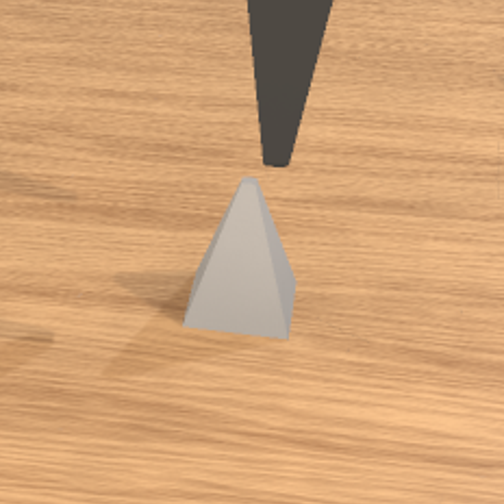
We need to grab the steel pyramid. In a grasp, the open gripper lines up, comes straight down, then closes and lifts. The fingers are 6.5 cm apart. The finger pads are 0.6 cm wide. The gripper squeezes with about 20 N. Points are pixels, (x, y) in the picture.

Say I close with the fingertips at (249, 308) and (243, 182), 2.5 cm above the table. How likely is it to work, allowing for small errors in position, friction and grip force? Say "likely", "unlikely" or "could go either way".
likely
